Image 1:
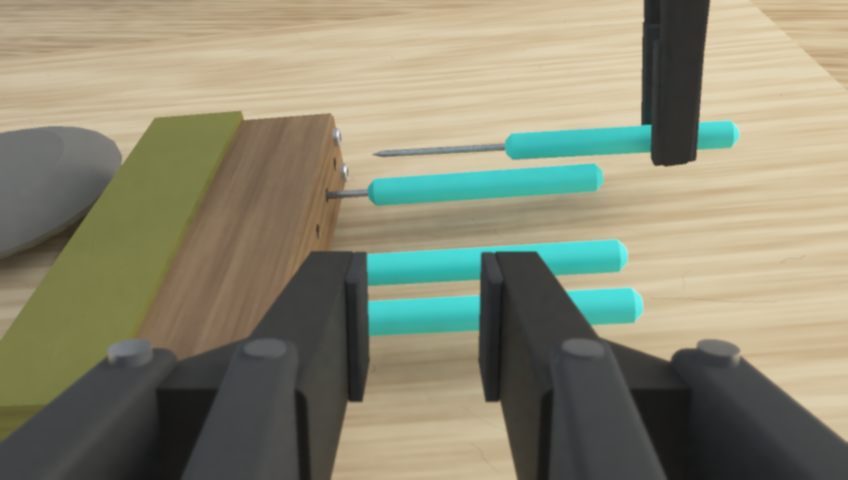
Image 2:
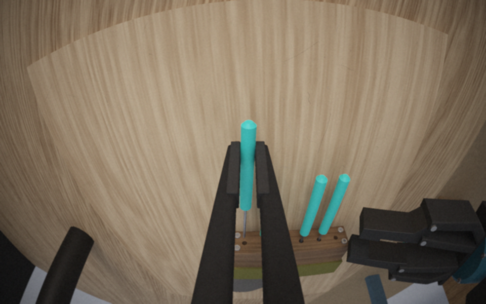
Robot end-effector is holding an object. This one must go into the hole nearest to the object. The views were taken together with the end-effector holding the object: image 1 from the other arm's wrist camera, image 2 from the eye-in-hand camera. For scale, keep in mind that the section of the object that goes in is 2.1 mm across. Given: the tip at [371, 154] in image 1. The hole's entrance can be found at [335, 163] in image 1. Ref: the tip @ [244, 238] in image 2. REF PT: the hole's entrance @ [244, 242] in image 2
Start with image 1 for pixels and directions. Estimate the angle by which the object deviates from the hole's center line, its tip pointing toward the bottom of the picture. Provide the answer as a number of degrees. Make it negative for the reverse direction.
-1

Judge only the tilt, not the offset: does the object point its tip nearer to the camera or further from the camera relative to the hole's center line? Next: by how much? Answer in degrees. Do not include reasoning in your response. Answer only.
further, 2 degrees

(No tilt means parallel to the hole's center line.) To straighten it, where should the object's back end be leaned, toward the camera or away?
It should be leaned away from the camera.

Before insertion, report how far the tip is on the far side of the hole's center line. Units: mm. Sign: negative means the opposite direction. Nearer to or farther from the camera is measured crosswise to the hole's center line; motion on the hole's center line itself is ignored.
-1.0

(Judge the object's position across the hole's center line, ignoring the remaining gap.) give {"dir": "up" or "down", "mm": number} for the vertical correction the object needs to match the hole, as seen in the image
{"dir": "down", "mm": 2.0}
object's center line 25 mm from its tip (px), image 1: [455, 149]
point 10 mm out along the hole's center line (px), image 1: [367, 161]
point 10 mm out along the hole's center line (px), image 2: [244, 237]
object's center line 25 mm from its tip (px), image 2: [244, 220]
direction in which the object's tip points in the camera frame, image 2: [-0.02, 0.82, 0.58]
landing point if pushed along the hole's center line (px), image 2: [244, 245]
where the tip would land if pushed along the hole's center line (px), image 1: [333, 157]
